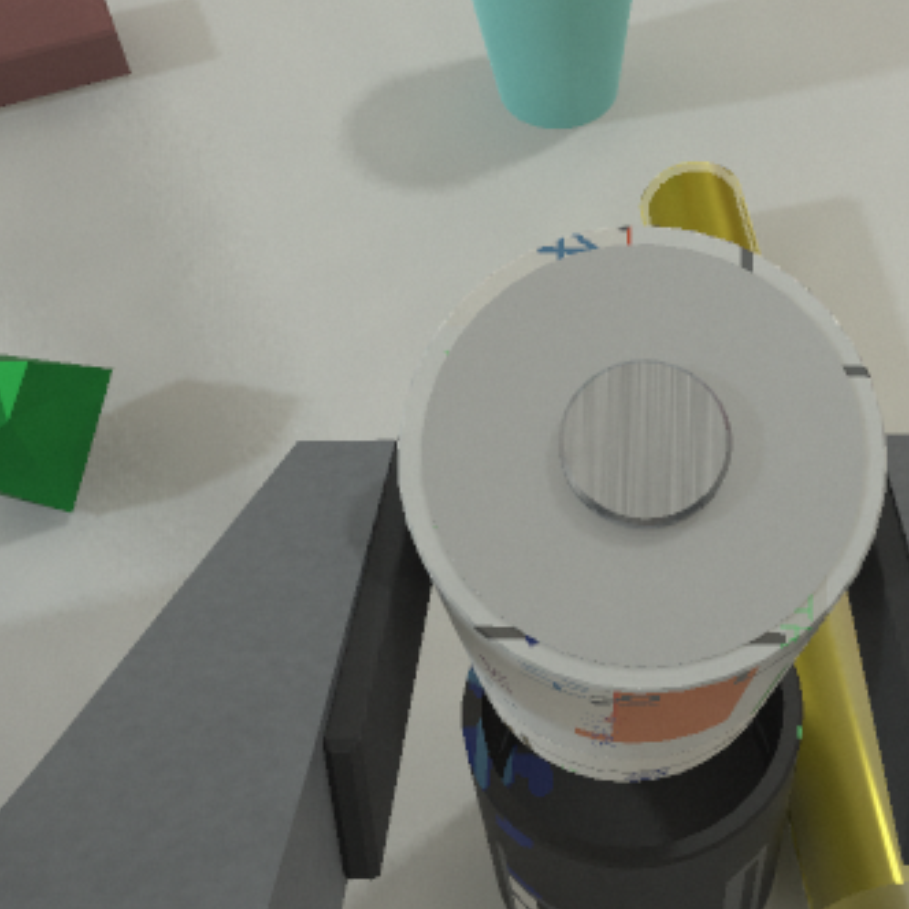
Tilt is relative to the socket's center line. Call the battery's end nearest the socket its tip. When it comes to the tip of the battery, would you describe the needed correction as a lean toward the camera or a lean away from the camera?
Toward
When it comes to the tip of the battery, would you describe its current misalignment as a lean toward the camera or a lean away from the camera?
Away
